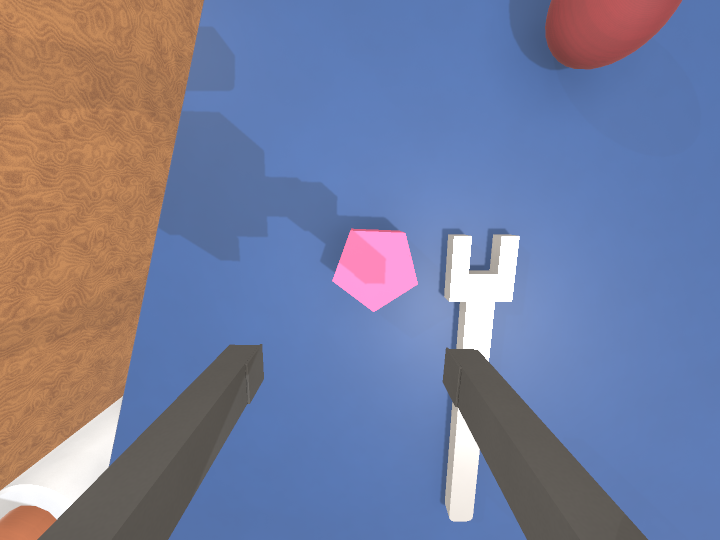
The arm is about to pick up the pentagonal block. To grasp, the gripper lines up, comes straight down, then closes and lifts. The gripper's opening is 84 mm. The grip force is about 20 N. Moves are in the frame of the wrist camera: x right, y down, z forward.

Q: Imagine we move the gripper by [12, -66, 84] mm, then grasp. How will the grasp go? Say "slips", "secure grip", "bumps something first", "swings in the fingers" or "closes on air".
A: secure grip

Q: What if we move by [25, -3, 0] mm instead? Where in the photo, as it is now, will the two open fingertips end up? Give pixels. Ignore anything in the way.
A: [316, 354] and [496, 357]

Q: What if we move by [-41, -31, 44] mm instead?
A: [223, 288] and [357, 291]

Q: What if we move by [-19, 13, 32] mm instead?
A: [251, 365] and [394, 367]

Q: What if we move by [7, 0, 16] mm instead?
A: [287, 351] and [447, 353]

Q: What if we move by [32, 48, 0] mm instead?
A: [333, 466] and [513, 468]

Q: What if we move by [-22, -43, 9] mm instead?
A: [226, 268] and [394, 271]

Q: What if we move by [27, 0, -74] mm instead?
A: [267, 494] and [703, 499]

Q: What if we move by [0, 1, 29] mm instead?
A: [281, 345] and [428, 348]
